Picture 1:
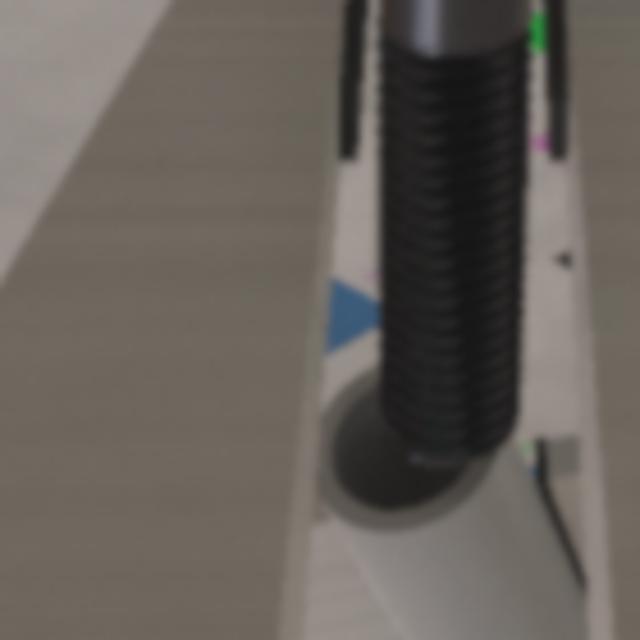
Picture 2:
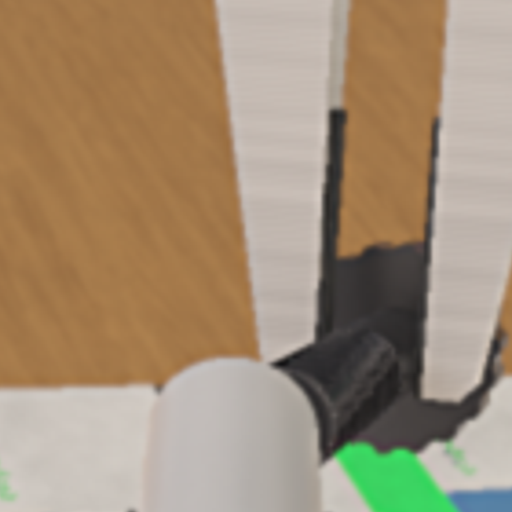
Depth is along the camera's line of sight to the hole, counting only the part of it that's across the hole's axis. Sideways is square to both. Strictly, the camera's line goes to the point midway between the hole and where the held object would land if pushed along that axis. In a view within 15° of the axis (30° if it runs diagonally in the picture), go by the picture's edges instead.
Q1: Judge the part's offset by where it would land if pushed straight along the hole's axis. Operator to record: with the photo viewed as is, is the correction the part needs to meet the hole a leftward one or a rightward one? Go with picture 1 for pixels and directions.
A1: Leftward
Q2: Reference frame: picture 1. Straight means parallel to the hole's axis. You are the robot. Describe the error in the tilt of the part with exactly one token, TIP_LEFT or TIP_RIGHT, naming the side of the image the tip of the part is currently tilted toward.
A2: TIP_LEFT
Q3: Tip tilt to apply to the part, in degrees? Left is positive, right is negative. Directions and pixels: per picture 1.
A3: -19°
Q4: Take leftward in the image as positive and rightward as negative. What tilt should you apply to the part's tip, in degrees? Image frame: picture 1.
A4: -19°
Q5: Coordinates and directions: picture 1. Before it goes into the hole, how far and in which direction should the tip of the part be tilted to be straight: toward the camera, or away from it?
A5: 10° away from the camera
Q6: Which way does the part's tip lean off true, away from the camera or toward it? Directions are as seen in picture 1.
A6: Toward
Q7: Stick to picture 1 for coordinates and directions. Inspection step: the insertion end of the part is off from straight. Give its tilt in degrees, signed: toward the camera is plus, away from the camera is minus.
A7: 10°
